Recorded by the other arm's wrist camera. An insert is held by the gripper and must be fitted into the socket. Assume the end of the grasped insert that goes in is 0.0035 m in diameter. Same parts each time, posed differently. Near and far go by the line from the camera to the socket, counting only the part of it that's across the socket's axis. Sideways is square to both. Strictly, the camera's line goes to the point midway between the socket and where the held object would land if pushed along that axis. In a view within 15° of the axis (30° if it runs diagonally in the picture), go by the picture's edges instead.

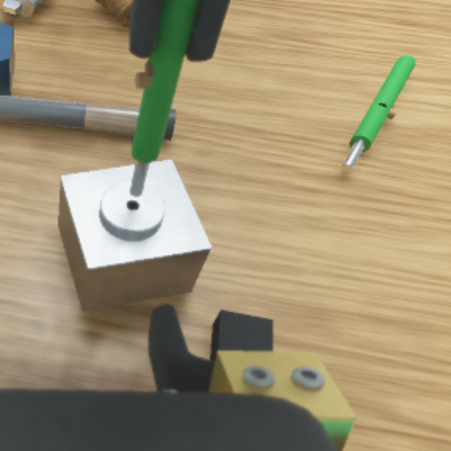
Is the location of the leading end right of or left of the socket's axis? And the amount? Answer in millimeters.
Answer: 0.0 mm
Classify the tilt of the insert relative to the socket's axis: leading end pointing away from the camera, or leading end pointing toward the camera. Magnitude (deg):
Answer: 0°
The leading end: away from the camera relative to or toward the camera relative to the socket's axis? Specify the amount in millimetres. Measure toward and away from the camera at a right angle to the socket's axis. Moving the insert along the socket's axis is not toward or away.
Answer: 0.0 mm
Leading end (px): (135,192)
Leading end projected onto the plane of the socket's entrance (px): (132,205)

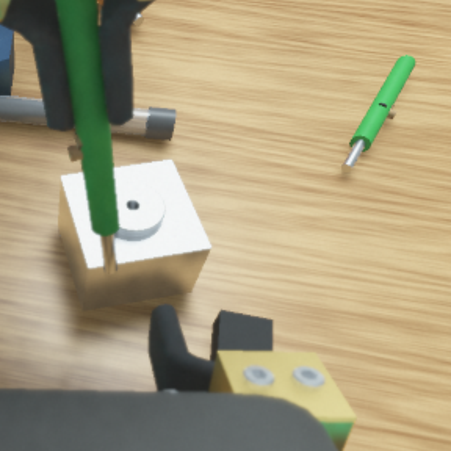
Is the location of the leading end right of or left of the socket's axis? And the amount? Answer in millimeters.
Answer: Left, 2.0 mm
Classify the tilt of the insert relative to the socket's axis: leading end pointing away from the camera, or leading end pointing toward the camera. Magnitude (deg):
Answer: Toward, 7°
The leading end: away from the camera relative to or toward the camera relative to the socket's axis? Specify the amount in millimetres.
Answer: Toward, 23.2 mm
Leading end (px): (110,268)
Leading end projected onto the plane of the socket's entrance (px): (110,272)

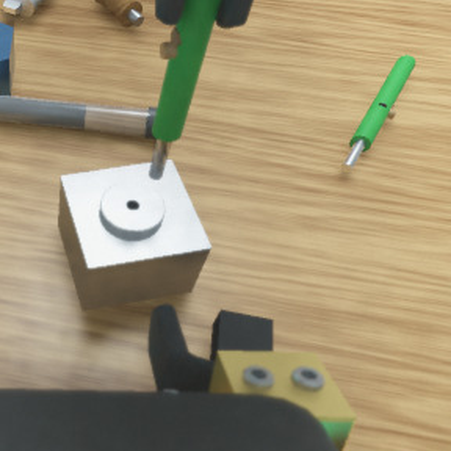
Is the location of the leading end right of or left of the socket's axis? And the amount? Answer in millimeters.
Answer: Right, 3.8 mm
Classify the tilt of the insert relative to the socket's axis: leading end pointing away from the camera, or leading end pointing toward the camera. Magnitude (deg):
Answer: 0°
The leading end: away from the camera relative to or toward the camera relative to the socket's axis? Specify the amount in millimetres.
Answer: Toward, 0.6 mm
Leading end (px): (155,175)
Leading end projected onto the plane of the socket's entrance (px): (146,209)

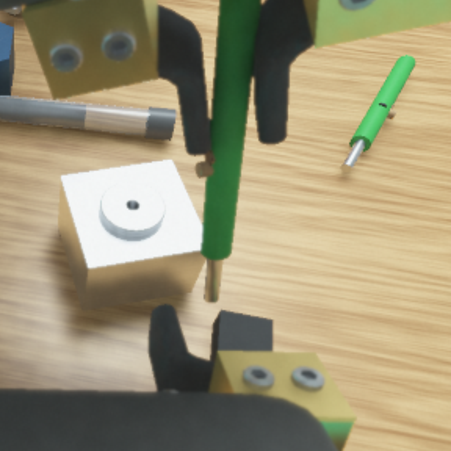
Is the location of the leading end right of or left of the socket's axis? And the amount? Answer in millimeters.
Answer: Right, 26.2 mm
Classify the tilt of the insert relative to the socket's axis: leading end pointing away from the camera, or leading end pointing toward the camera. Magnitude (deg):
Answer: Toward, 14°
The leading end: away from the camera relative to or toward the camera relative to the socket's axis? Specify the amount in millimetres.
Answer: Toward, 21.8 mm
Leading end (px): (211,298)
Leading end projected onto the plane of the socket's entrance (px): (210,300)

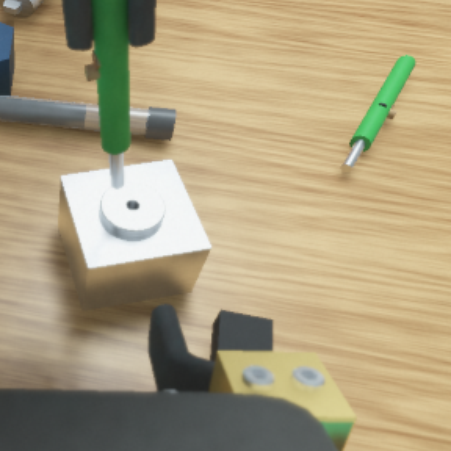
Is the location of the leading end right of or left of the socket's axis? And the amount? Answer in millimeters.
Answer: Left, 5.1 mm
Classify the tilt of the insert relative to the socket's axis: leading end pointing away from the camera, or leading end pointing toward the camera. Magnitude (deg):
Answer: Away, 3°
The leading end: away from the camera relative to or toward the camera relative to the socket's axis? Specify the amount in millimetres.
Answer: Toward, 3.0 mm
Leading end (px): (117,184)
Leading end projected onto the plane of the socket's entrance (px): (112,210)

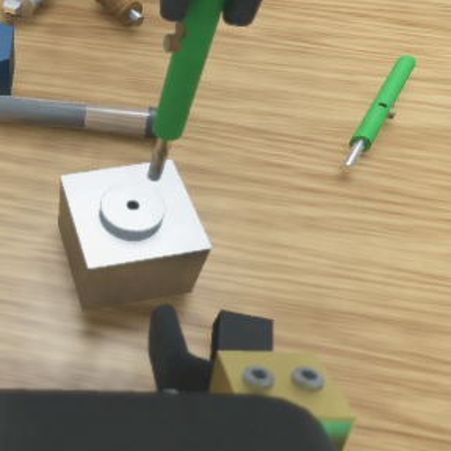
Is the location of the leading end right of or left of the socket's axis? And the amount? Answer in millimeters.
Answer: Right, 3.4 mm
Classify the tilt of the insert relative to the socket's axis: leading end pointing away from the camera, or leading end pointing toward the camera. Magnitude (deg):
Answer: Toward, 2°
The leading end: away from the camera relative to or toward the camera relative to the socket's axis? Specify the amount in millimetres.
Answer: Toward, 4.5 mm
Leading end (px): (153,176)
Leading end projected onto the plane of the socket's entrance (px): (142,220)

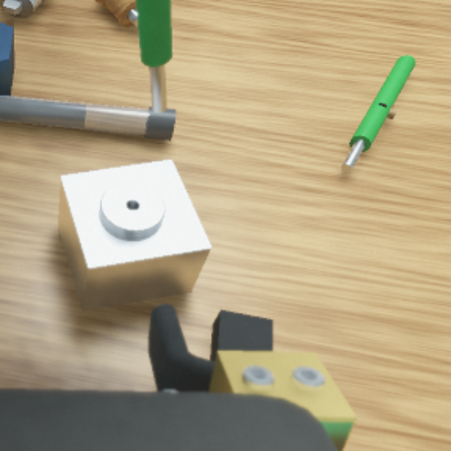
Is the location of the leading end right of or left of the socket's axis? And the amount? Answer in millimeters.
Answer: Right, 0.9 mm
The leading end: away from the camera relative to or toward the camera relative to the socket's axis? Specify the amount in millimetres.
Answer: Away, 7.3 mm
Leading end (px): (159,108)
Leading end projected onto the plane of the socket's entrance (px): (140,186)

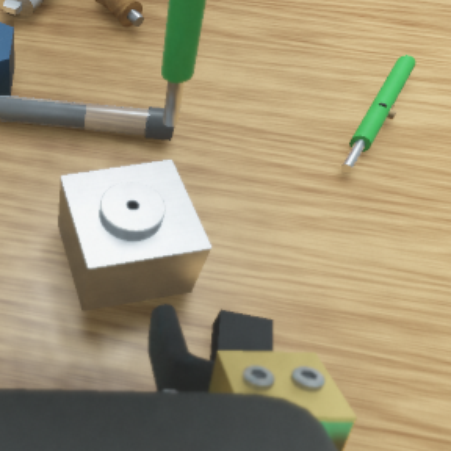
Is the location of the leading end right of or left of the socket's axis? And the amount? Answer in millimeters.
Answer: Right, 4.1 mm
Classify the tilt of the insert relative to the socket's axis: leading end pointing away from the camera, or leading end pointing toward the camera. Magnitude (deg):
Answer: Away, 5°
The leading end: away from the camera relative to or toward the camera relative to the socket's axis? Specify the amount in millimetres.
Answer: Away, 3.7 mm
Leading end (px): (170,121)
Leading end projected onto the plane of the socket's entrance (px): (150,198)
